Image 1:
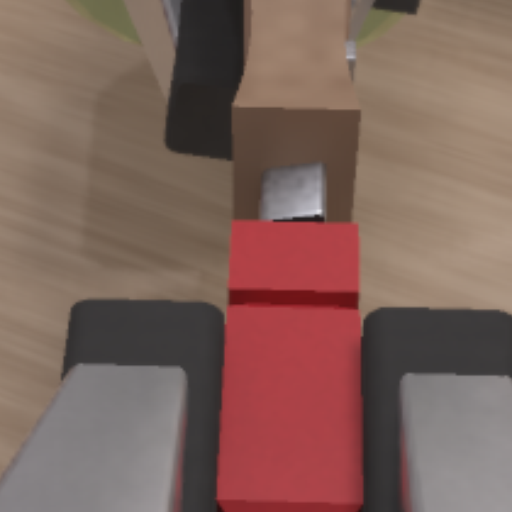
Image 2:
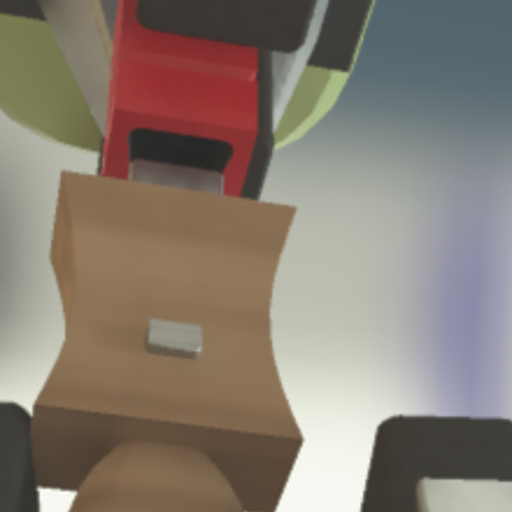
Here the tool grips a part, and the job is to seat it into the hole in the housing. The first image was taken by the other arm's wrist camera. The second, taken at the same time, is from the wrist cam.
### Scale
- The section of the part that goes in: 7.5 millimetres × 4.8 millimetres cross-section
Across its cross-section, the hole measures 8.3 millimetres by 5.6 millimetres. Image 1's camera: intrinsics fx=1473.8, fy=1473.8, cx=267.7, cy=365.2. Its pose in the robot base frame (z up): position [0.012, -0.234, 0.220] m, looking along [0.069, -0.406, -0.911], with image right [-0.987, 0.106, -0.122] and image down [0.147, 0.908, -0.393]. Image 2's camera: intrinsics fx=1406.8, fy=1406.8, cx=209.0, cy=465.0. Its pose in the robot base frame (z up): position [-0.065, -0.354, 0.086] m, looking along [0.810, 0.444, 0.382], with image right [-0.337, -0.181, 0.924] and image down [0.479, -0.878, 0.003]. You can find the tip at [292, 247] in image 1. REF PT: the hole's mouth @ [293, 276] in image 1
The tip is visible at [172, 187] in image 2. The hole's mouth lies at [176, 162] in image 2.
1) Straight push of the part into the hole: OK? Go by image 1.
Yes. It's lined up and straight, so push it straight in.
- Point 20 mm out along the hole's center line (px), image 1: [297, 85]
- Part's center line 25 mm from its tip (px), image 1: [296, 23]
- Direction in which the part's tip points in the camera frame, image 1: [-0.03, 0.79, -0.61]
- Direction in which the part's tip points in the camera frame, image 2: [0.02, -0.80, 0.60]
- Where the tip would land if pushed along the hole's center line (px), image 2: [174, 162]
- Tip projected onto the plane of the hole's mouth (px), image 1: [291, 277]
